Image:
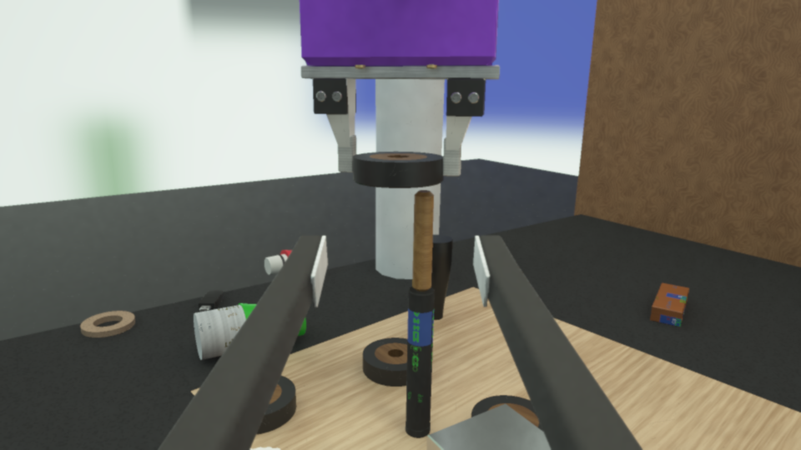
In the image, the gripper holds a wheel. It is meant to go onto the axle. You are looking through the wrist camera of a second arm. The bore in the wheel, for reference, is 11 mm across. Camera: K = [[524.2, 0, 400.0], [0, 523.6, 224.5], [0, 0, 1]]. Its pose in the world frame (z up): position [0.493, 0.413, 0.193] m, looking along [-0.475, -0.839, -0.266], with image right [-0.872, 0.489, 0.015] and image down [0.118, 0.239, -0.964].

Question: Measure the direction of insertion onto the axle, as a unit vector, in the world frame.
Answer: [0.00, 0.00, -1.00]
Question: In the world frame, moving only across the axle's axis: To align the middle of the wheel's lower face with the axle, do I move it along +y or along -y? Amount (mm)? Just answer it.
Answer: 9.5 mm +y
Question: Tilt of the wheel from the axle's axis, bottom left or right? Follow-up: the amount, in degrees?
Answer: 0.4° right
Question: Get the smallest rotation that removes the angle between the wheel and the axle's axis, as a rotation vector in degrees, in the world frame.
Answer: [-1, 0, 0]
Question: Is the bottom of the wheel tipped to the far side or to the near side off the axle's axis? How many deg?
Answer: 1.2° to the near side
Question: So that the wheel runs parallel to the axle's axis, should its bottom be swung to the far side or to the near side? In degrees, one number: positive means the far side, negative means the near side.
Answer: +1.2
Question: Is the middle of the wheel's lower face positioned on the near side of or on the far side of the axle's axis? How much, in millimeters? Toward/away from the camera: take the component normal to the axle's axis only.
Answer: Can't tell exactly from this view: somewhere between 0.0 mm and 10.0 mm to the far side. A closer look or another angle would help.
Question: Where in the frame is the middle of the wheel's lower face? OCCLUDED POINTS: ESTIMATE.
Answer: (398, 180)
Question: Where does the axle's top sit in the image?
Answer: (424, 191)
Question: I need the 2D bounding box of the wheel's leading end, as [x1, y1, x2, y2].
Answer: [353, 173, 443, 188]
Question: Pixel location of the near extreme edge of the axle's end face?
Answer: (424, 192)
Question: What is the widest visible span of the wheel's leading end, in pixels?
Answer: 90
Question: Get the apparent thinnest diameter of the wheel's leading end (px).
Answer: 15
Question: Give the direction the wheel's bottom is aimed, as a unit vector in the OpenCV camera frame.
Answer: [-0.01, 0.97, 0.25]
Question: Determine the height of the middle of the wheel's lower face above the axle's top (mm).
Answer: 4.5
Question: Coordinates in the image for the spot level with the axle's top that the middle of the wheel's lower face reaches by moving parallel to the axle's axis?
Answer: (398, 189)
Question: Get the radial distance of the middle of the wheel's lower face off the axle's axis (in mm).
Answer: 13.6
